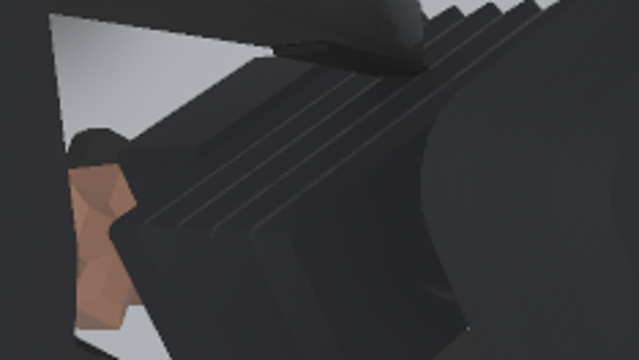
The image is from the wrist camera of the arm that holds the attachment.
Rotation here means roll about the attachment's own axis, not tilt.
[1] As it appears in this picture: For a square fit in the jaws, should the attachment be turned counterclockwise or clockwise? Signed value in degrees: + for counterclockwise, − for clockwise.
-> -29
